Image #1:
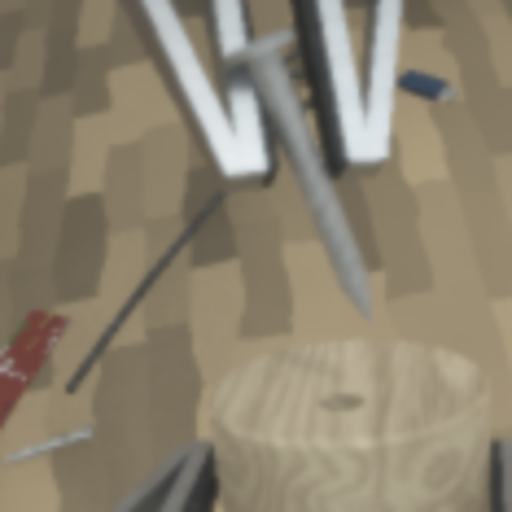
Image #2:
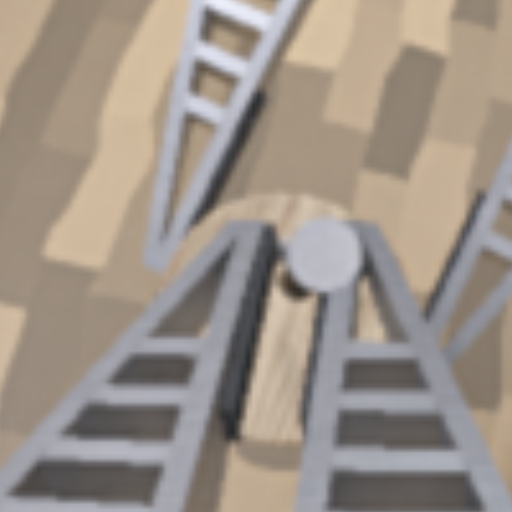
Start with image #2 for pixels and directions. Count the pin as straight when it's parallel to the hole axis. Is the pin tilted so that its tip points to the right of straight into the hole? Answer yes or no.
no
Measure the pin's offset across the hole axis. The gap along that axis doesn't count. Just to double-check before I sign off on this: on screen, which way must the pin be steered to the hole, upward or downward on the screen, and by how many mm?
Downward, 4 mm
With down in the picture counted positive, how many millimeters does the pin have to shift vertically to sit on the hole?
4 mm
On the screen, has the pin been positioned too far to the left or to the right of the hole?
It has been positioned too far to the left.
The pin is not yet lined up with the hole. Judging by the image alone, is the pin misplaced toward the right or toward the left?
Toward the left
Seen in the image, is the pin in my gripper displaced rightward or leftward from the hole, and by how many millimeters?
Leftward, 3 mm
